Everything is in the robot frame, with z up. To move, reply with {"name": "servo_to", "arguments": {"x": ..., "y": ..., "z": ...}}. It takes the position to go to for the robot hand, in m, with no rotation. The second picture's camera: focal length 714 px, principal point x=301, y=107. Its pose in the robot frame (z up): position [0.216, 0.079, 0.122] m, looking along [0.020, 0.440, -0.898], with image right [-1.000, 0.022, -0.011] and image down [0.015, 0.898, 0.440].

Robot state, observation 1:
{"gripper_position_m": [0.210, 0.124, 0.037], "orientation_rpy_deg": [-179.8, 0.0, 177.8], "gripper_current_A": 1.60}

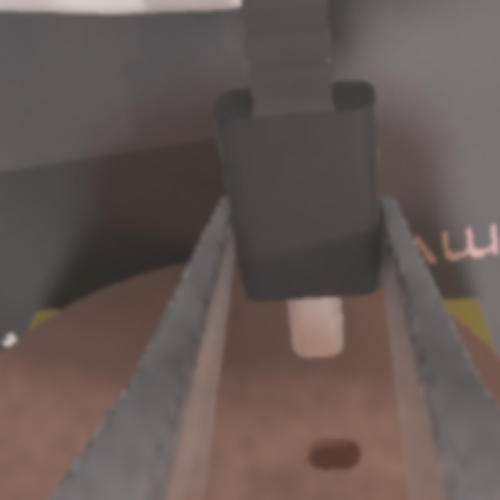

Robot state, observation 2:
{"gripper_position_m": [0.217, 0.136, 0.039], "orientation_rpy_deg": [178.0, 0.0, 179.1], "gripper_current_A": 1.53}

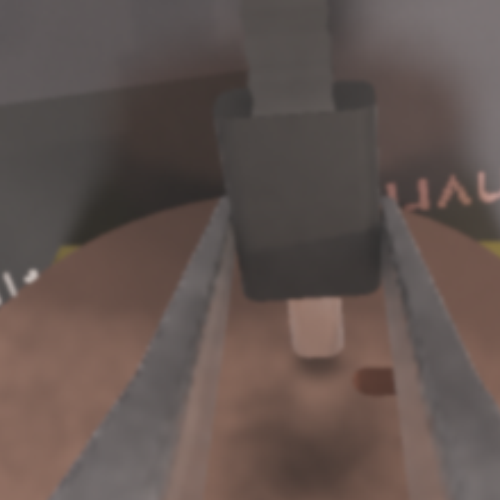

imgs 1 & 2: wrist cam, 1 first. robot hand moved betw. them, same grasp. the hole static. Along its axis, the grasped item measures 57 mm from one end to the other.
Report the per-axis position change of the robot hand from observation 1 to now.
[0.007, 0.012, 0.002]

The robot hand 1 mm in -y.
{"name": "servo_to", "arguments": {"x": 0.217, "y": 0.135, "z": 0.039}}
